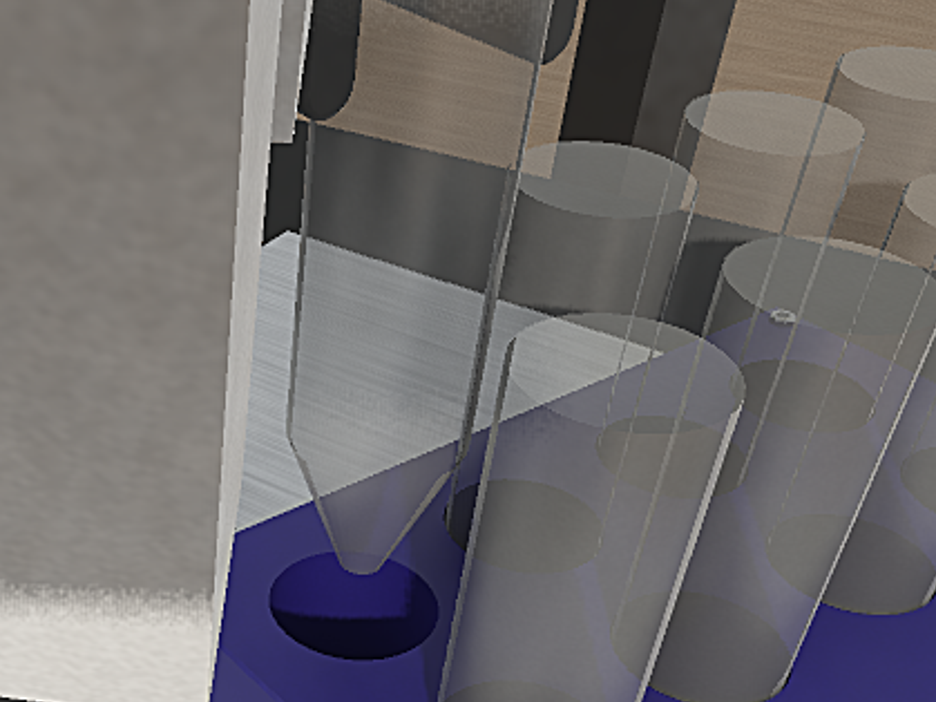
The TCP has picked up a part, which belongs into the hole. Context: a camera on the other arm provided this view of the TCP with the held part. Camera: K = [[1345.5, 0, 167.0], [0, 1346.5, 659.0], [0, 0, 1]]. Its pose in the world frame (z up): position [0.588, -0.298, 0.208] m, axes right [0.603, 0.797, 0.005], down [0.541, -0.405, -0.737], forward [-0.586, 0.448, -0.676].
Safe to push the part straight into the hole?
Yes. It's lined up and straight, so slide it straight in.
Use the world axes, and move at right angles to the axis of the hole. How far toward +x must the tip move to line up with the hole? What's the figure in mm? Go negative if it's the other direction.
0
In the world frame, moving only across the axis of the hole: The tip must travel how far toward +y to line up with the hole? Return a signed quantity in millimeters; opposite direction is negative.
0
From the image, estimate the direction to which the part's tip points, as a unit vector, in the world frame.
[0.00, 0.00, -1.00]
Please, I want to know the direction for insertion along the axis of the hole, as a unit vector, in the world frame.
[0.00, 0.00, -1.00]
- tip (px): [360, 561]
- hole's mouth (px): [353, 603]
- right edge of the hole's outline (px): [438, 613]
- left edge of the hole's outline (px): [269, 593]
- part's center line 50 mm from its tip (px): [399, 264]
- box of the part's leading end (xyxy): [339, 548, 381, 574]
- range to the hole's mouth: 22.0 cm
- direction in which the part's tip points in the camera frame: [-0.01, 0.73, 0.68]
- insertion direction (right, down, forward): [0.00, 0.74, 0.68]
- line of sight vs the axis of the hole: 50 degrees
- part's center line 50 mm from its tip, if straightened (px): [398, 263]
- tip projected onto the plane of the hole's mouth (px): [354, 604]
